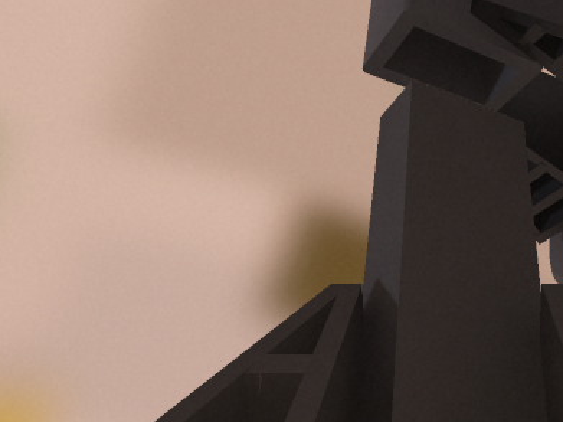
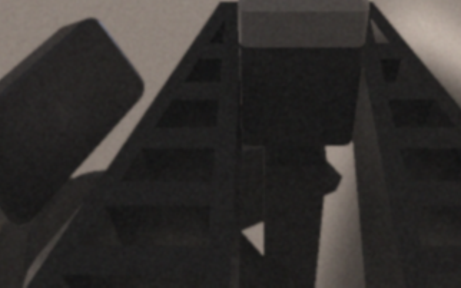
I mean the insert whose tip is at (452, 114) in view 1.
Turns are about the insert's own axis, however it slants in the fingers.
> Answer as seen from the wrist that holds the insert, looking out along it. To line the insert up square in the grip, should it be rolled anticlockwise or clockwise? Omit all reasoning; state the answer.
anticlockwise
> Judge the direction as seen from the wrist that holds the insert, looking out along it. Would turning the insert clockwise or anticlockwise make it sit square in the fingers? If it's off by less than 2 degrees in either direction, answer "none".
anticlockwise
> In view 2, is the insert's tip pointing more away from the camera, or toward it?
toward
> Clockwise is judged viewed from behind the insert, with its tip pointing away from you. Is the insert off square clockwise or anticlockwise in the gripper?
clockwise
